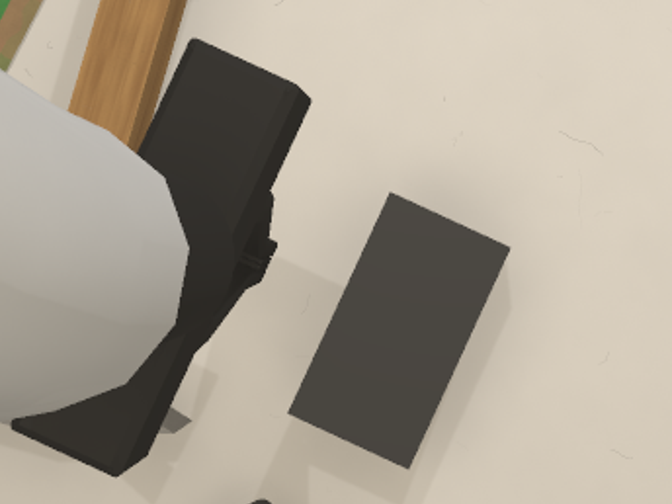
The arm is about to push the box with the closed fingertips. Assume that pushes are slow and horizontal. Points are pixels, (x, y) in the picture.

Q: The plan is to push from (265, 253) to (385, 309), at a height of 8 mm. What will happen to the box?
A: It slides along with almost no turn.
